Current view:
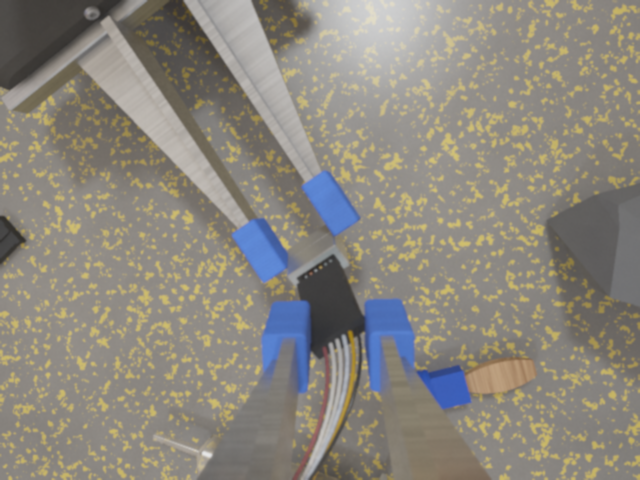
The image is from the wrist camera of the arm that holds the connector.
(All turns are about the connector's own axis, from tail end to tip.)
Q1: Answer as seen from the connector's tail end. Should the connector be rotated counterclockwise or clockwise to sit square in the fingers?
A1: clockwise

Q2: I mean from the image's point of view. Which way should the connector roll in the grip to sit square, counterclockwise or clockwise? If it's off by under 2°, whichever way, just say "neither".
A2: clockwise

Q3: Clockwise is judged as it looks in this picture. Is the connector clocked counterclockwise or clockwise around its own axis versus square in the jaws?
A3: counterclockwise

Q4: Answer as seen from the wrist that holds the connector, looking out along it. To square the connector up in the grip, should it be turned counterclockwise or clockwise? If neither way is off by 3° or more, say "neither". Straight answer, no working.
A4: clockwise
